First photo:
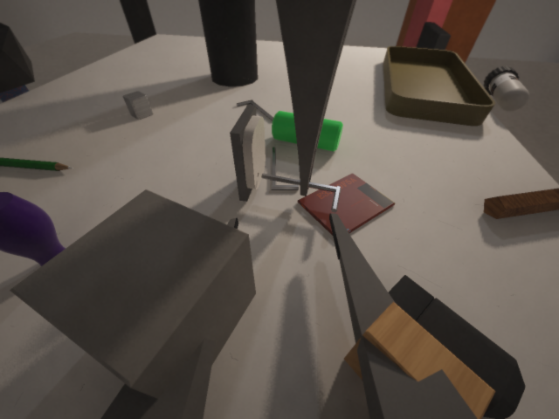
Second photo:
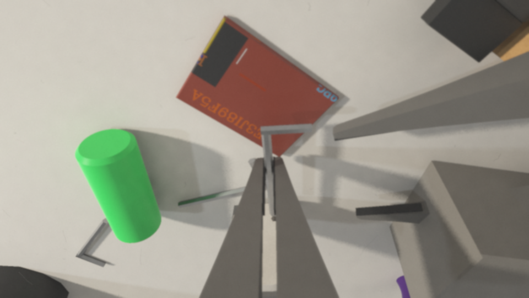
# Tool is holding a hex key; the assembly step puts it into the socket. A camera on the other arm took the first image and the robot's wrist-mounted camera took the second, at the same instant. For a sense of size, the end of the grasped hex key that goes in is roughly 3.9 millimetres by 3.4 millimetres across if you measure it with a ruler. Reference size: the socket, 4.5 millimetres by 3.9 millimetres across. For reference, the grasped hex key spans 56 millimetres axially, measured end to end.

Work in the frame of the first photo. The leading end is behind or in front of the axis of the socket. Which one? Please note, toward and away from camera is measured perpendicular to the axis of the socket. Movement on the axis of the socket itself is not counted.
Behind
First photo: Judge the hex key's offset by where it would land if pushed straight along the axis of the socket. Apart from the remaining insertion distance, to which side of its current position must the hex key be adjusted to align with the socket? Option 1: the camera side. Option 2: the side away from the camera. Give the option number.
1
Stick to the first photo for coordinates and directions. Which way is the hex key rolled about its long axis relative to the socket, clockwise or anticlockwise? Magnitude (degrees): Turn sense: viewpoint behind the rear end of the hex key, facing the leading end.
Can't tell exactly from this view: somewhere between 12° clockwise and 23° anticlockwise. I'd look again from closer, or from another side.
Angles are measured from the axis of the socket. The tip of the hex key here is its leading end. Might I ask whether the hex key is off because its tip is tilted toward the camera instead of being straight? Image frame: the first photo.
No
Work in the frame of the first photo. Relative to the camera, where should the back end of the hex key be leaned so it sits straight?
Away from the camera
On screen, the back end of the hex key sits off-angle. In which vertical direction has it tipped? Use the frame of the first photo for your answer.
Down
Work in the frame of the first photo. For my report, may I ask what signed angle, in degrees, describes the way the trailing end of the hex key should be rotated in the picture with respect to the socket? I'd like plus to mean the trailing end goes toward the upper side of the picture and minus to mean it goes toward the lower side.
+3°
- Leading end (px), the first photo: [262, 175]
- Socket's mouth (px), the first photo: [258, 174]
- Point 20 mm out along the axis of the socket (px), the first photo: [286, 178]
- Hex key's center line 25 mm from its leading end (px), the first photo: [296, 182]
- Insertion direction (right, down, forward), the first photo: [-0.98, -0.14, 0.11]
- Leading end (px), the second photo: [273, 213]
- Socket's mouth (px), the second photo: [275, 218]
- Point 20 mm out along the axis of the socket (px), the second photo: [268, 192]
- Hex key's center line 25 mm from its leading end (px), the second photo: [270, 179]
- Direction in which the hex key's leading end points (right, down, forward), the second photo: [0.08, 0.77, 0.63]
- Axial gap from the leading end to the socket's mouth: 2.7 mm
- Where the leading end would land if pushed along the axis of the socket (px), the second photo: [274, 217]
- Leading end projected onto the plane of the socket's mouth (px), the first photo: [258, 175]
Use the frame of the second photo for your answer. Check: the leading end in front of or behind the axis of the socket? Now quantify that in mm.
0.9 mm behind
